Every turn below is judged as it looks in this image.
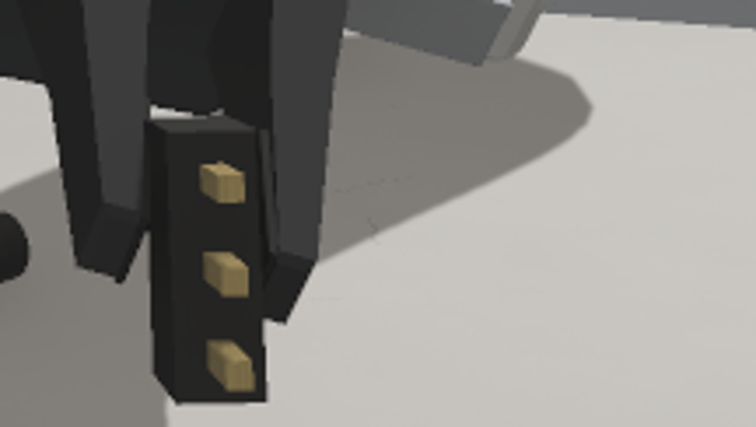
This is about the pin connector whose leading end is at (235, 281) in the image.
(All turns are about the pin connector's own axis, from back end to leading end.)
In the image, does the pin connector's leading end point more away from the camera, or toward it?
Toward

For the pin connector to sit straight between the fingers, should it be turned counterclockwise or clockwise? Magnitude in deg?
Clockwise, 16 degrees

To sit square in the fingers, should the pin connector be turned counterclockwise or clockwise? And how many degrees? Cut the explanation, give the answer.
Clockwise, 16 degrees
